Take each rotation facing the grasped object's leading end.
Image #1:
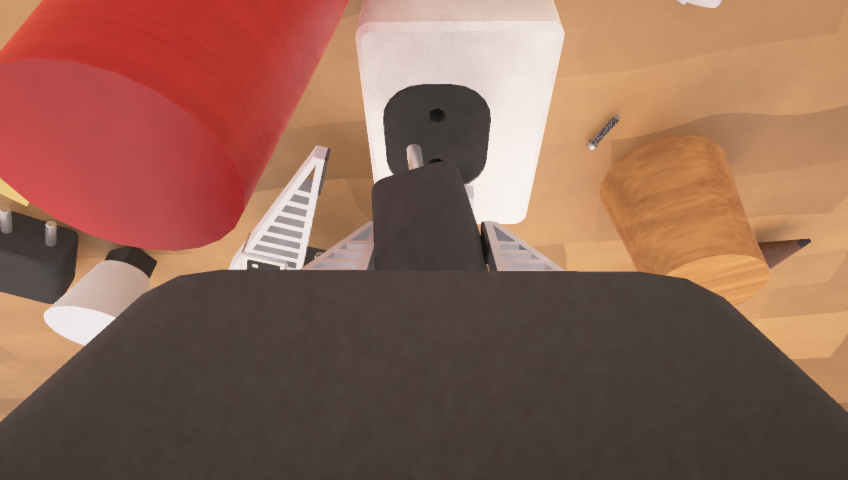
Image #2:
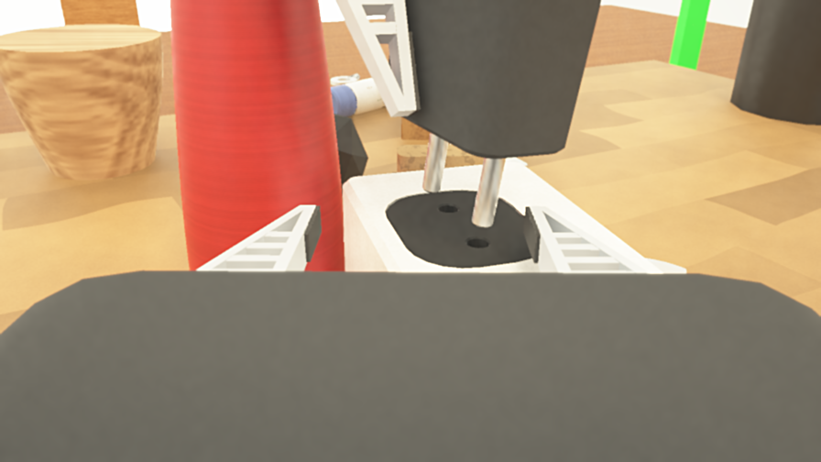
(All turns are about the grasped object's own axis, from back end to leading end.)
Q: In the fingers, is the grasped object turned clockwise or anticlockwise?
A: Clockwise
